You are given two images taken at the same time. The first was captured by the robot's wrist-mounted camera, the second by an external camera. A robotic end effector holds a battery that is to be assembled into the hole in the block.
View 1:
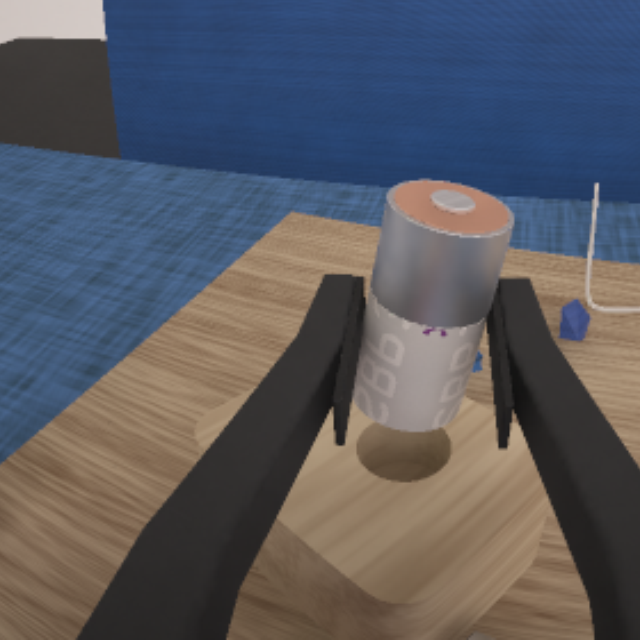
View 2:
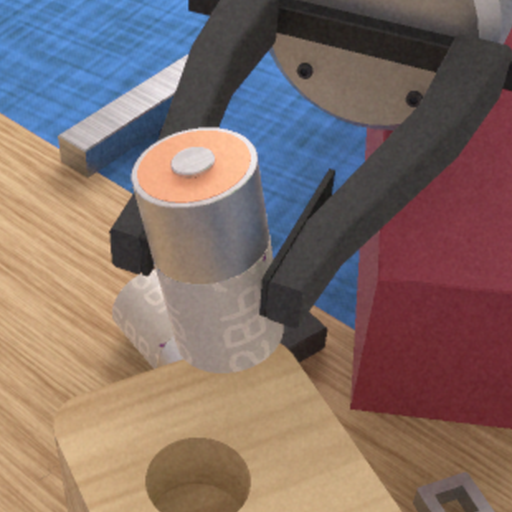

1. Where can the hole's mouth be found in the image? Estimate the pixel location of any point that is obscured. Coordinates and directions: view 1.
x=404, y=446
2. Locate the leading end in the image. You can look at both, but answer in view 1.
x=405, y=395
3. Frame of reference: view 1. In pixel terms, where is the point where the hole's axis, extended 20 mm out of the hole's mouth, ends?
x=404, y=398
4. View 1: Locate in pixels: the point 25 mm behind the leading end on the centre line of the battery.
x=427, y=308
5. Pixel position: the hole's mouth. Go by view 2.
x=198, y=480
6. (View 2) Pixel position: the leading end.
x=229, y=333
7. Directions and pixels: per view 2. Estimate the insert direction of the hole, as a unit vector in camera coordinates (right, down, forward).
[0.01, 0.65, 0.76]
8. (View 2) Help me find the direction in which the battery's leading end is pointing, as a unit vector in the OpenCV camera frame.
[0.19, 0.66, 0.73]
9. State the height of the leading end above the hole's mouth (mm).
38.0 mm
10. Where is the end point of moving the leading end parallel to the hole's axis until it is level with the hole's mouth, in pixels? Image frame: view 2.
x=224, y=428
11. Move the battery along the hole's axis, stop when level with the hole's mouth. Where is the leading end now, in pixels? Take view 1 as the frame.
x=403, y=494
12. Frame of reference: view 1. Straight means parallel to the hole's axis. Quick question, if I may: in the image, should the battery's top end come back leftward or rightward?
It should come back 10.2° leftward.
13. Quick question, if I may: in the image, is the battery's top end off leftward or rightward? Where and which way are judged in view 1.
It is off 10.2° rightward.
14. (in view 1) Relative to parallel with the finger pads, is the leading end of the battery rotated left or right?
left
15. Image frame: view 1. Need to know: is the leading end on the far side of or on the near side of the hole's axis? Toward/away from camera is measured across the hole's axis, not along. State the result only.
near side
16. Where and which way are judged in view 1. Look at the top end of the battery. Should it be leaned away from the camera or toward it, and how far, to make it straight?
Toward the camera, 2.5 degrees
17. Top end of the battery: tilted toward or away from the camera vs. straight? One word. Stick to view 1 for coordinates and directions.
away
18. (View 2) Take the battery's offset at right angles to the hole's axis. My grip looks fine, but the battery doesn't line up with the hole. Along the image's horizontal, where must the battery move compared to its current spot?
To the left of it.
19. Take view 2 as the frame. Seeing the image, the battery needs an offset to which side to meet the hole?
The left
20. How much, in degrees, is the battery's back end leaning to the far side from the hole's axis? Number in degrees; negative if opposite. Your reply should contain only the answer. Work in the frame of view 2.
1.4
